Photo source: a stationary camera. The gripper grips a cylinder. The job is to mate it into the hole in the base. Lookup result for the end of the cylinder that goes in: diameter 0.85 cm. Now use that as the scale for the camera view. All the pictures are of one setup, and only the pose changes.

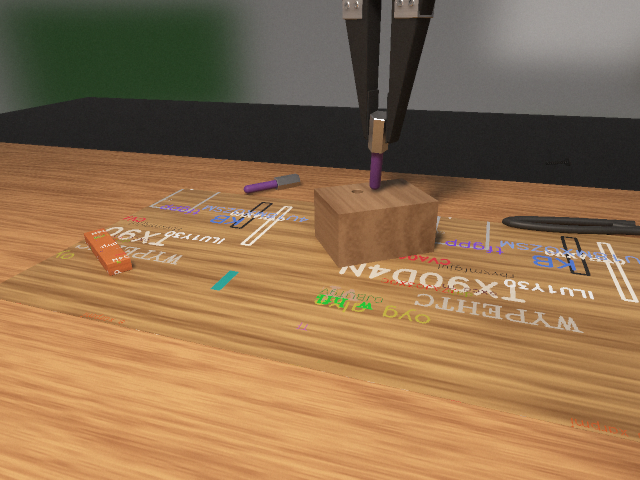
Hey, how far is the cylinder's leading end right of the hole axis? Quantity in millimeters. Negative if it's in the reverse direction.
13.1

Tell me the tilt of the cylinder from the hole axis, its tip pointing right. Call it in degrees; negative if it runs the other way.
-2

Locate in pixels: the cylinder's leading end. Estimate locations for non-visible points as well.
(374, 188)

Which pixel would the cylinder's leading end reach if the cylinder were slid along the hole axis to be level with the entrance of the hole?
(374, 191)

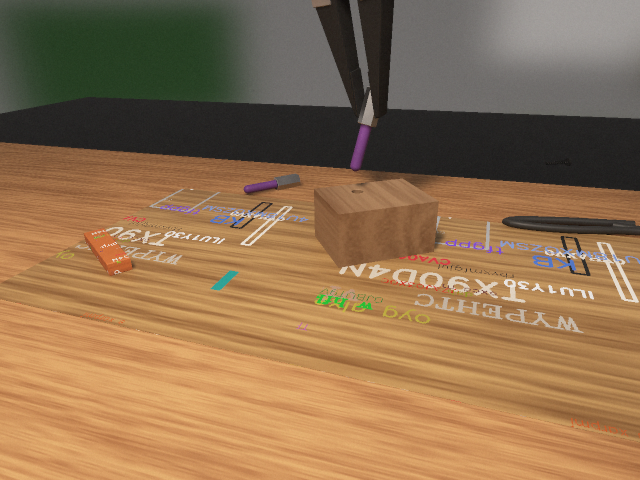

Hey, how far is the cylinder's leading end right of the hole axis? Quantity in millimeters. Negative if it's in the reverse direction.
-2.7

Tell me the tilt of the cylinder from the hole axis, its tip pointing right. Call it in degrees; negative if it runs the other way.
-14

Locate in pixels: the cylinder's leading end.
(354, 171)

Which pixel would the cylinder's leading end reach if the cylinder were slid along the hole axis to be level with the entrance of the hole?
(354, 190)

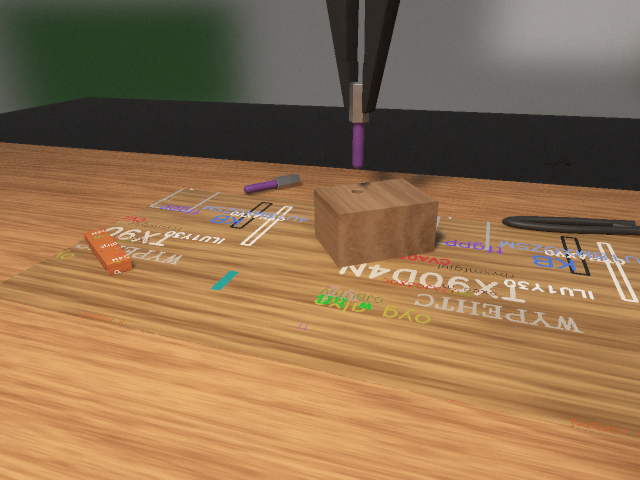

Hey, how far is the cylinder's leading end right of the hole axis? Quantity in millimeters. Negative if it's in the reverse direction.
0.0

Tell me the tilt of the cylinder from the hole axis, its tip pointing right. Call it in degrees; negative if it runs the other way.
0

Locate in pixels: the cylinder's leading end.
(357, 168)

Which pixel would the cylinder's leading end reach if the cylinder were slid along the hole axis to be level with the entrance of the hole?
(357, 191)

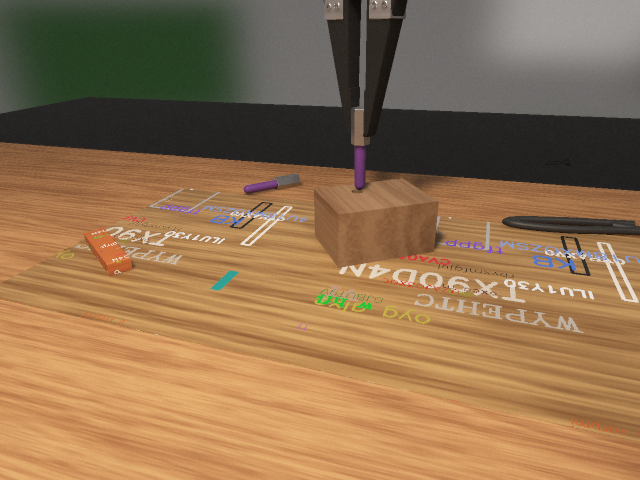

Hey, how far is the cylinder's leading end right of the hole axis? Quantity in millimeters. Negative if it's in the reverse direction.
1.7

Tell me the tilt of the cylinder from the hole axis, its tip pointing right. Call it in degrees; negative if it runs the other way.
0

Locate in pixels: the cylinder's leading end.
(359, 189)

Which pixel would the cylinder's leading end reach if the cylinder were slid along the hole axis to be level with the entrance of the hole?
(359, 189)
